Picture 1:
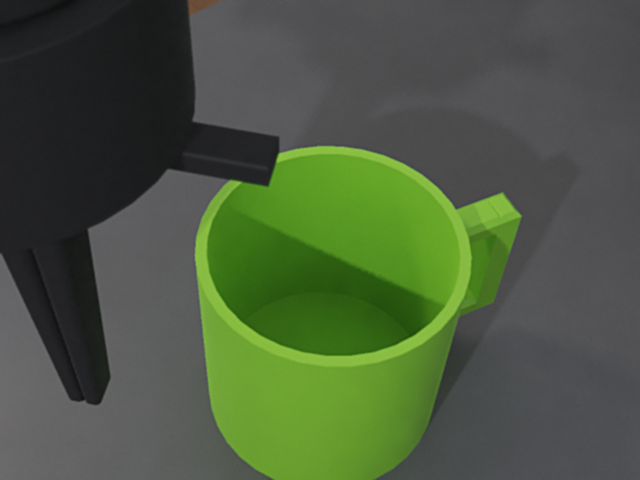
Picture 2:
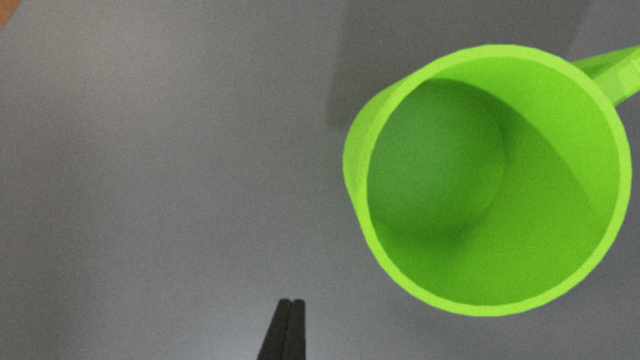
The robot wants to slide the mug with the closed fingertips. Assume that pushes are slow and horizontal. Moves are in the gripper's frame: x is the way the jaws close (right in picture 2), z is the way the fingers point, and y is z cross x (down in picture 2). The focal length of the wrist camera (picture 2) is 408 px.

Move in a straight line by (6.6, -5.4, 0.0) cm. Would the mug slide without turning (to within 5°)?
Yes.

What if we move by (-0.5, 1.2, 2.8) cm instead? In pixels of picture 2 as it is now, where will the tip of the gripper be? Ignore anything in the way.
(284, 307)

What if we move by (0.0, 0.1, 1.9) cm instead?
(295, 293)

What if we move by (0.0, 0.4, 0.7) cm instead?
(293, 312)
